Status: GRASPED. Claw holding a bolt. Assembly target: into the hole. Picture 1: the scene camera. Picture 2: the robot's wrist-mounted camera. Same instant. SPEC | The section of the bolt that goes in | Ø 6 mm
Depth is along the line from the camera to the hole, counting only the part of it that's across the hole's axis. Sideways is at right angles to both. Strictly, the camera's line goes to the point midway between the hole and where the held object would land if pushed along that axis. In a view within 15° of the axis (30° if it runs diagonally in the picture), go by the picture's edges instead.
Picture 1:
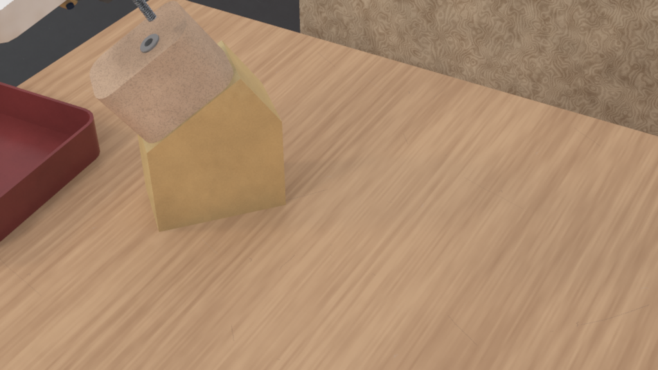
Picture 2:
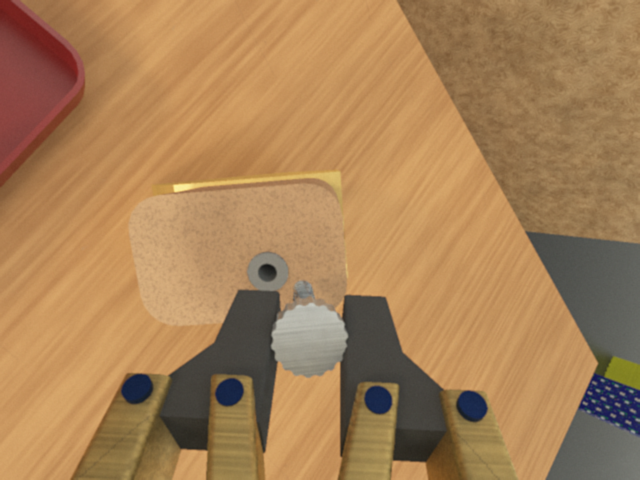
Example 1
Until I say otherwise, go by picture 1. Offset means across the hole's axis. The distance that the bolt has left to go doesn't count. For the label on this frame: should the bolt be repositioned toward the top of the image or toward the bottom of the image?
Bottom
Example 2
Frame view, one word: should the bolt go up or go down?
down
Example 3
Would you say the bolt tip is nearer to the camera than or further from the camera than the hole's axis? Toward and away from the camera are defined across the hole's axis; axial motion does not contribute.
Nearer
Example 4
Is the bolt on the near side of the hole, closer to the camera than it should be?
Yes
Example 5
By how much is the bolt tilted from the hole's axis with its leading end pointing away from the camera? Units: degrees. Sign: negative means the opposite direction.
-5.0
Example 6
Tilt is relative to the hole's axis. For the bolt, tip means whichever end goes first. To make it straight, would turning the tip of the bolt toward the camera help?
No
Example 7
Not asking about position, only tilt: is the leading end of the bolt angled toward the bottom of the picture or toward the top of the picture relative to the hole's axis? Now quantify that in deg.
7.3 degrees down
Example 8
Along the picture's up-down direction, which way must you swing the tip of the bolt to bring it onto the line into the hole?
Upward
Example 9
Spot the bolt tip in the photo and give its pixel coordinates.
(152, 18)
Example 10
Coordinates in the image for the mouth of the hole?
(148, 42)
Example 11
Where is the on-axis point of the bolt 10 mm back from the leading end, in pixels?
(142, 5)
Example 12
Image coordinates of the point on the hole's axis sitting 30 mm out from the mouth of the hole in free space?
(114, 9)
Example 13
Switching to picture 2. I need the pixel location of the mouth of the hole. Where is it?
(267, 272)
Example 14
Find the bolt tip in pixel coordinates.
(302, 289)
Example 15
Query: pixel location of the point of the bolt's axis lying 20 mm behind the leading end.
(305, 306)
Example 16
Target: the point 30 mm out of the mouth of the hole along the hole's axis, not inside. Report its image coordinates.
(248, 306)
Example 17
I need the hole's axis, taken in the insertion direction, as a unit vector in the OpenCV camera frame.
[0.02, -0.20, 0.98]
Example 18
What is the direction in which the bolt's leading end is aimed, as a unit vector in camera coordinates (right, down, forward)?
[-0.08, -0.08, 0.99]
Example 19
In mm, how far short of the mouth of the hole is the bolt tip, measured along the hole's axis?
11.4 mm
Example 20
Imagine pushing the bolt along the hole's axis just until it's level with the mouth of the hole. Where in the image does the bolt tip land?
(304, 278)
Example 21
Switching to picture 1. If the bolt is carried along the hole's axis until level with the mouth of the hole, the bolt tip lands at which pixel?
(165, 31)
